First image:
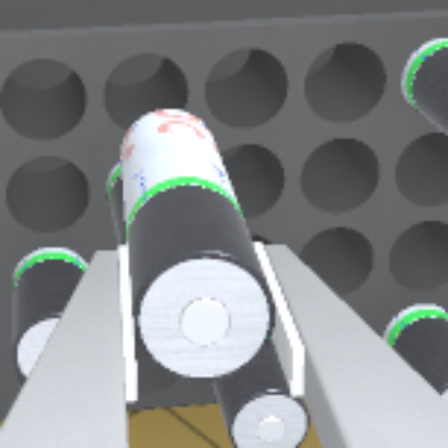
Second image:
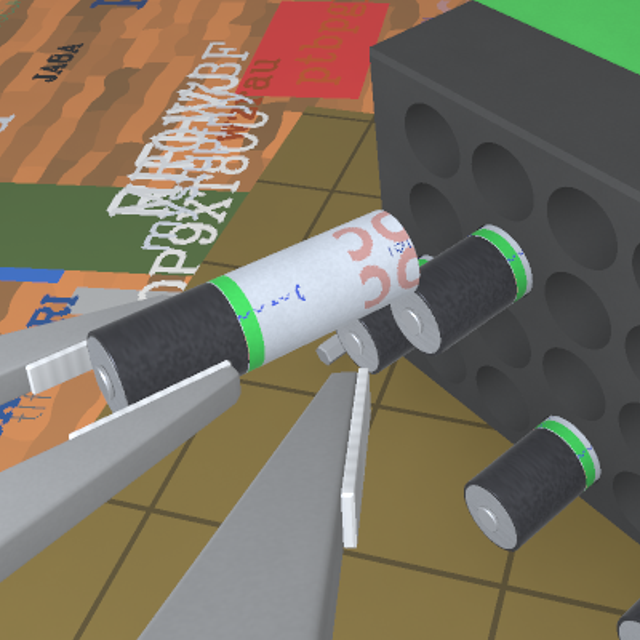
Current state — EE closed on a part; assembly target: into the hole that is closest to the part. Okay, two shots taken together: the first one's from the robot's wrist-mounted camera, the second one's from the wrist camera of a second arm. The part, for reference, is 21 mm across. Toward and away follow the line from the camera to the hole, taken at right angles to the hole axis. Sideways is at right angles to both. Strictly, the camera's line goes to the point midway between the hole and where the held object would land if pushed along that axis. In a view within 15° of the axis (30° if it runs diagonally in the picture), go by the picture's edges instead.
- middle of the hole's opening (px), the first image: (146, 94)
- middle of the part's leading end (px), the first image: (168, 154)
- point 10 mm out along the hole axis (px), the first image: (151, 108)
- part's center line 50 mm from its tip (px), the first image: (190, 257)
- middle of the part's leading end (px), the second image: (394, 251)
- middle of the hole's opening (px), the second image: (501, 182)
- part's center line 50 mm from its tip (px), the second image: (199, 339)
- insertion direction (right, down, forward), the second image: [0.74, -0.40, 0.55]
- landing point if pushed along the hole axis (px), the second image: (502, 186)
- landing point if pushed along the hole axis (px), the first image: (146, 98)
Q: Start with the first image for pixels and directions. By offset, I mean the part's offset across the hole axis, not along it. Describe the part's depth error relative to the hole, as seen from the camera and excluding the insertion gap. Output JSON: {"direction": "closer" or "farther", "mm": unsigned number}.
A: {"direction": "farther", "mm": 1.1}
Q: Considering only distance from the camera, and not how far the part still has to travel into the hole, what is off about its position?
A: It is too far from the camera
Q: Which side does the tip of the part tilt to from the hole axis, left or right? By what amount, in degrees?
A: right, 3 degrees
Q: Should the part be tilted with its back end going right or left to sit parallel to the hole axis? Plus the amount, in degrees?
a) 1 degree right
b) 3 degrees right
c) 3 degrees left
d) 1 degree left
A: b
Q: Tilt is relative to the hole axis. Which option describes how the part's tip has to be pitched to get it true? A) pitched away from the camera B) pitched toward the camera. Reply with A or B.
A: B
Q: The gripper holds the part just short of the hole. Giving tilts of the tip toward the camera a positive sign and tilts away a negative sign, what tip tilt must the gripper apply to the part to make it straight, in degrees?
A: +5°
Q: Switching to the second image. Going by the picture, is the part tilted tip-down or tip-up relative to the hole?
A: tip-down
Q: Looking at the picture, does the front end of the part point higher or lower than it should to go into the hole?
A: lower
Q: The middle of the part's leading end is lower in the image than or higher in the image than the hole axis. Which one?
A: lower
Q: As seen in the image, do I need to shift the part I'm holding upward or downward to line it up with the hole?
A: upward
